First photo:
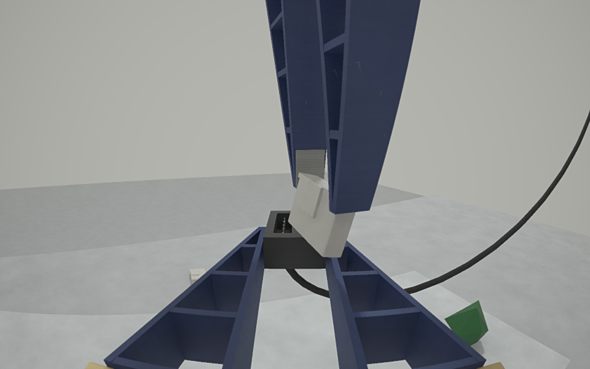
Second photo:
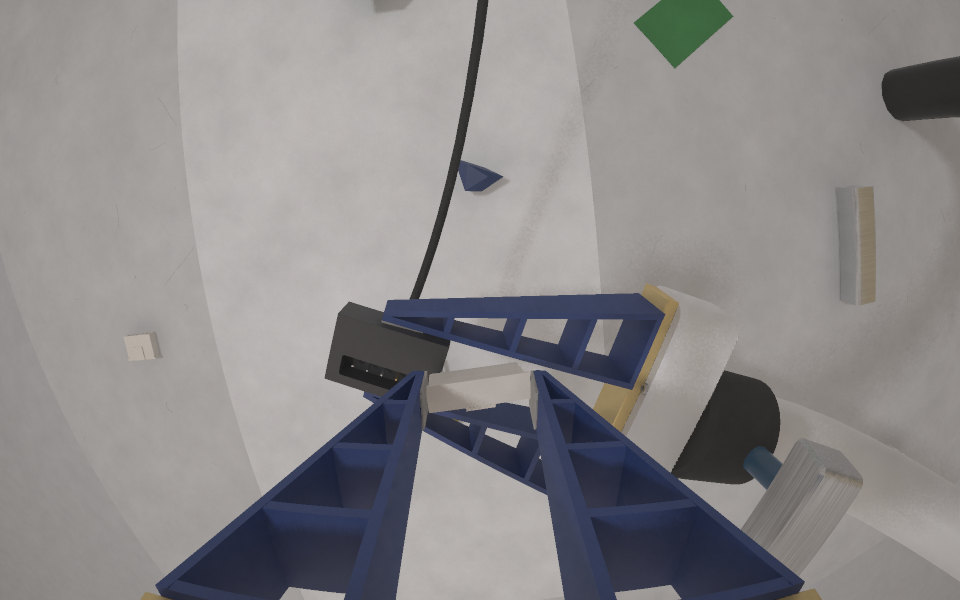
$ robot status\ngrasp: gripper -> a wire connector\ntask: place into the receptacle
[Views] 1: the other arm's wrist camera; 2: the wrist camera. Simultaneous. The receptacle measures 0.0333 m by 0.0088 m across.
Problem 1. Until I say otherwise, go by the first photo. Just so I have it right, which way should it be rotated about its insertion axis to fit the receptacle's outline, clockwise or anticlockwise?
Clockwise
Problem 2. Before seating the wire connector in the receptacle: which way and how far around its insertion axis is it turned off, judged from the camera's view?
counterclockwise 24°
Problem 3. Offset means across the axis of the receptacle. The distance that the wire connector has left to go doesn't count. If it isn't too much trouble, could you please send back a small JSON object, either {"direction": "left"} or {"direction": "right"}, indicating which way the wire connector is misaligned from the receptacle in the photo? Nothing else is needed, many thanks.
{"direction": "right"}
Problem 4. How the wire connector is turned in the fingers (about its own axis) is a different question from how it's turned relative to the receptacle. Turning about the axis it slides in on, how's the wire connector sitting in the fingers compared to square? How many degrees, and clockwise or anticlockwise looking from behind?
7 degrees anticlockwise
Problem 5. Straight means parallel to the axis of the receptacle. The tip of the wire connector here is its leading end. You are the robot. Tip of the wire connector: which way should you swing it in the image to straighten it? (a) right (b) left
a
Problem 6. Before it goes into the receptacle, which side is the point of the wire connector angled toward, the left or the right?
It's angled toward the left.
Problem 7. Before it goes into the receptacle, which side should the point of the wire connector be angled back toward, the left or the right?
It should be angled back toward the right.
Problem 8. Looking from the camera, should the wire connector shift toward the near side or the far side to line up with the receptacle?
Far side
